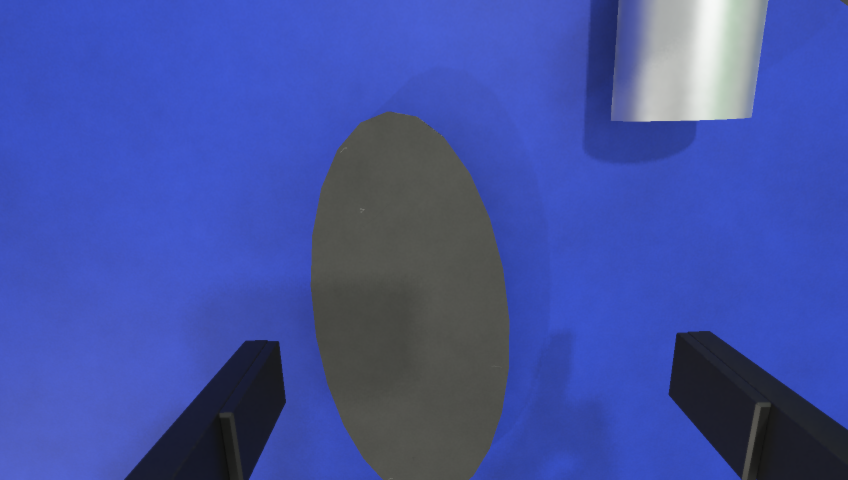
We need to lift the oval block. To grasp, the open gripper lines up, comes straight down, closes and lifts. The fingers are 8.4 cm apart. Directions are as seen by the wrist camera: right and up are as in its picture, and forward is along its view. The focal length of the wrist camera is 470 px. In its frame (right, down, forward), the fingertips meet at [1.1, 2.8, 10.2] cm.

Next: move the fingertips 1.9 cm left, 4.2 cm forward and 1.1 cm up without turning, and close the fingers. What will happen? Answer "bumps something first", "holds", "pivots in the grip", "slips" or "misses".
misses

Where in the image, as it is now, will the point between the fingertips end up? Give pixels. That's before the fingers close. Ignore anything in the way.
[400, 295]
